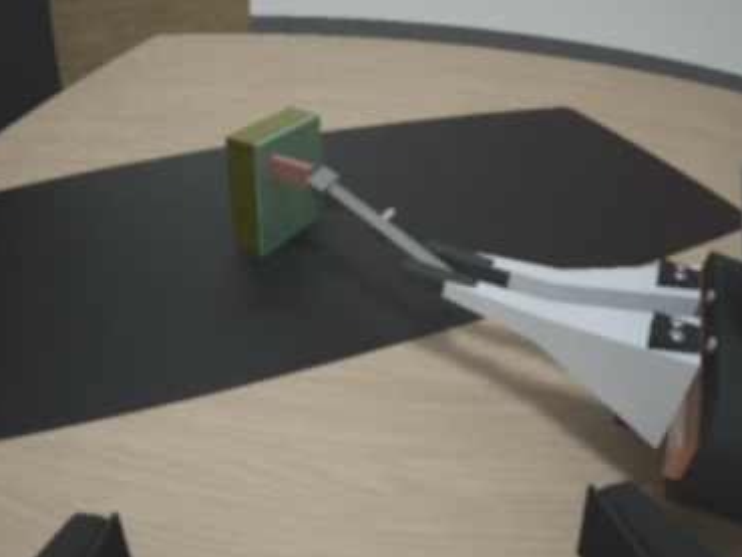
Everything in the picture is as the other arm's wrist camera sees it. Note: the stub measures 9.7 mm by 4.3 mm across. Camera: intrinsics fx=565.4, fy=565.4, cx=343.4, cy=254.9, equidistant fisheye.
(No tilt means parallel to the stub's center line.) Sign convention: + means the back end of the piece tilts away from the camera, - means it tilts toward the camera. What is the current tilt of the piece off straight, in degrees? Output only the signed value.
-5
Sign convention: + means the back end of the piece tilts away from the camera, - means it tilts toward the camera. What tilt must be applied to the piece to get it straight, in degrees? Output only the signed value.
+5
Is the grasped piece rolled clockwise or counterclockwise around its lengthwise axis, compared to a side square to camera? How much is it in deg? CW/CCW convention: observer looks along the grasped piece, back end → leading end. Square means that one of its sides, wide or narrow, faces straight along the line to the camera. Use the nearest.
21° clockwise
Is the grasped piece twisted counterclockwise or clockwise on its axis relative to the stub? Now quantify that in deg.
27° counterclockwise
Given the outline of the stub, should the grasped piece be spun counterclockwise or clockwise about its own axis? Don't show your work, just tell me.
Clockwise
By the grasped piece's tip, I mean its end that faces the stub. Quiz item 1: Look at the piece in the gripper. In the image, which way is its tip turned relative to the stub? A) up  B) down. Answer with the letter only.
A
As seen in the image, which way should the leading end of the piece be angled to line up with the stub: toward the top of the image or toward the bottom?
bottom
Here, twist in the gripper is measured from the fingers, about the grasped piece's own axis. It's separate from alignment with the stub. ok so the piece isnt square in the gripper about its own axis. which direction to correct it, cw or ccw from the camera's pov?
cw
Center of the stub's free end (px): (311, 177)
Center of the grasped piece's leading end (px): (318, 183)
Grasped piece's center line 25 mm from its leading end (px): (357, 212)
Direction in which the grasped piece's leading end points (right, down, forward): [-0.68, -0.56, 0.47]
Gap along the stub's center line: 5.9 mm
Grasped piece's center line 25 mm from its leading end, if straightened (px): (366, 198)
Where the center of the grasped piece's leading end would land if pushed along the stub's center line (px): (308, 180)
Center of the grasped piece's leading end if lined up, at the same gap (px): (322, 180)
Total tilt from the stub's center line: 16°
